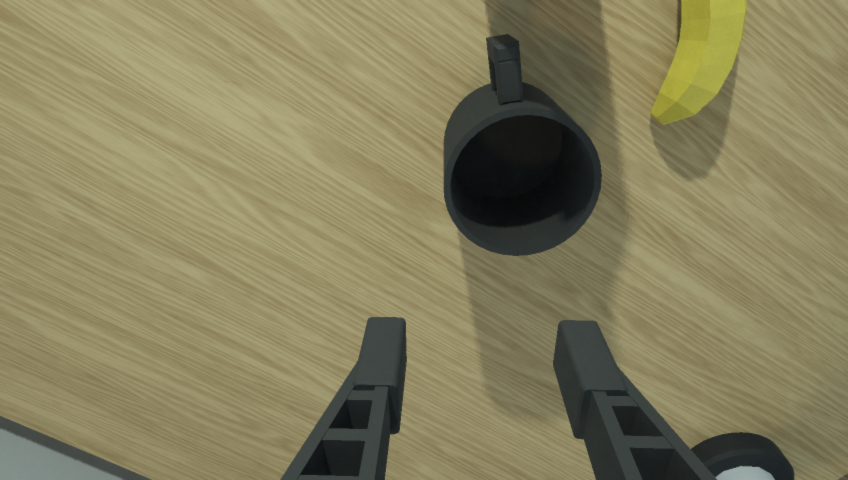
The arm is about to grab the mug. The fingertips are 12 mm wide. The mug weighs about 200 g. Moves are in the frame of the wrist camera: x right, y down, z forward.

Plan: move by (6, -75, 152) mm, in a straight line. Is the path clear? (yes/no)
yes

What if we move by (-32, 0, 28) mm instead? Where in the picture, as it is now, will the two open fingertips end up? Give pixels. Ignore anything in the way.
(305, 322) and (426, 324)

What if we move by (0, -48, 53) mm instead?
(411, 177) and (515, 177)
